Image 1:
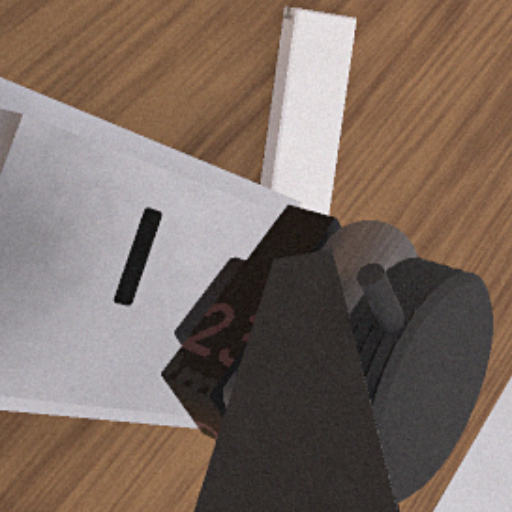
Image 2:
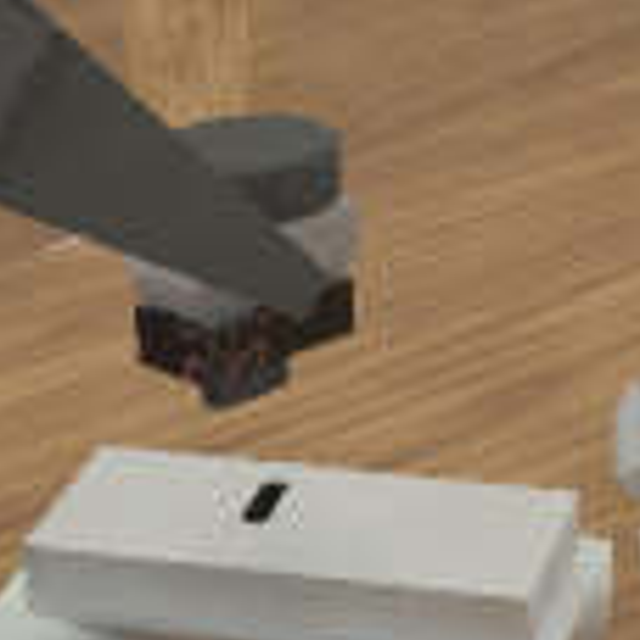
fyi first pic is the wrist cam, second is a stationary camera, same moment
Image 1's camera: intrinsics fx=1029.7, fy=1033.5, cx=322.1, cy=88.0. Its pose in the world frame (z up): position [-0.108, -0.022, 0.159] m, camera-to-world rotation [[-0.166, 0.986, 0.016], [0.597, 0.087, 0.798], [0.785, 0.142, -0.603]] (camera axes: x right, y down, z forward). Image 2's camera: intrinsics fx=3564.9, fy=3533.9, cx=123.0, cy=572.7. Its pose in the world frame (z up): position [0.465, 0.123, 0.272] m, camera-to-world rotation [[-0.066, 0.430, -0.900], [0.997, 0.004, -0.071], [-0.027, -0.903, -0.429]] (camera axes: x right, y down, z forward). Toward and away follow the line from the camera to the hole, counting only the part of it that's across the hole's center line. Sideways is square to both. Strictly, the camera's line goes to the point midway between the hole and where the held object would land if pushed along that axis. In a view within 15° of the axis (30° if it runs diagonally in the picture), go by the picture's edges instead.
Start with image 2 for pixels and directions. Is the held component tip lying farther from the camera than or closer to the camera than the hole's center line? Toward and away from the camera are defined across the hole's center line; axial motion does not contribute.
closer
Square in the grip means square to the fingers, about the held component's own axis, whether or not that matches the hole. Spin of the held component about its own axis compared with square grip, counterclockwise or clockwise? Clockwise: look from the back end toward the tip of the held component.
counterclockwise
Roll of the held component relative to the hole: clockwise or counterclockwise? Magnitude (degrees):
clockwise, 30 degrees
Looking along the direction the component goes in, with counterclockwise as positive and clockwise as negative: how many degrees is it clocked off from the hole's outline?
-30°
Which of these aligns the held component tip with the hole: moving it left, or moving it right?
right
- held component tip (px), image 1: [207, 301]
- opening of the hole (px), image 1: [138, 256]
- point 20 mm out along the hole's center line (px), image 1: [221, 286]
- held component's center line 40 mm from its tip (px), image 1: [418, 379]
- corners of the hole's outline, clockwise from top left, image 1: [145, 206], [163, 212], [131, 306], [112, 302]
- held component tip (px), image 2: [245, 394]
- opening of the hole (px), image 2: [265, 501]
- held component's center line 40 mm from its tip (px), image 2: [245, 162]
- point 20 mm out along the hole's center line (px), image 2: [263, 390]
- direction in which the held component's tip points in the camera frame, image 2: [0.02, 0.90, 0.43]
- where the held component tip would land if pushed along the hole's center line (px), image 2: [247, 506]
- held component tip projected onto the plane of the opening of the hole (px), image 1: [123, 270]
